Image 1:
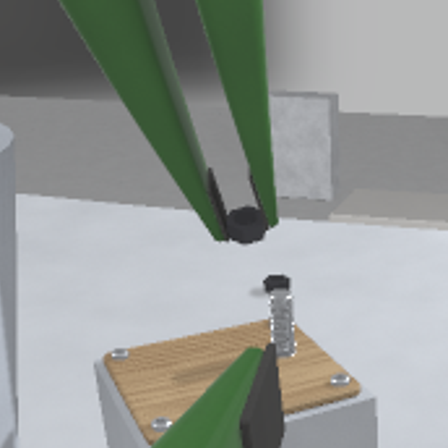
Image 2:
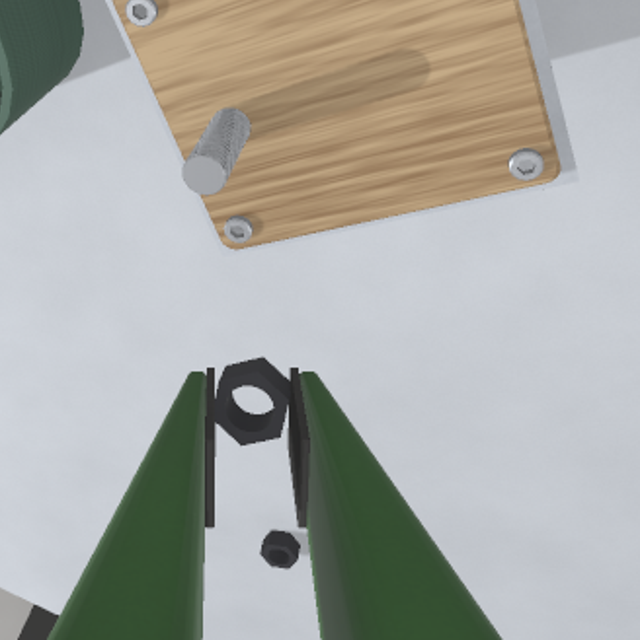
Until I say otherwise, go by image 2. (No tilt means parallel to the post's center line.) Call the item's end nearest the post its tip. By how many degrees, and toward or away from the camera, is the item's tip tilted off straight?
18 degrees, away from the camera.

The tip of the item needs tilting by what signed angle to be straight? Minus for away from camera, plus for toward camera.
+18°

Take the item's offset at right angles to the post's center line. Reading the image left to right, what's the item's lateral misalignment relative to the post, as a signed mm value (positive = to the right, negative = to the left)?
+22.5 mm

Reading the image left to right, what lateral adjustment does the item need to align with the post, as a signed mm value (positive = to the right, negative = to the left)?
-22.5 mm

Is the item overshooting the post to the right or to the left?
right

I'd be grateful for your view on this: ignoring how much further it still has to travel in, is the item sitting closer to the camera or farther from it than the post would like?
farther

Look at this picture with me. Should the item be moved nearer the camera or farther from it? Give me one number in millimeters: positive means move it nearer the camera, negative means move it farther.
+36.3 mm

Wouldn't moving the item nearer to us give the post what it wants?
Yes
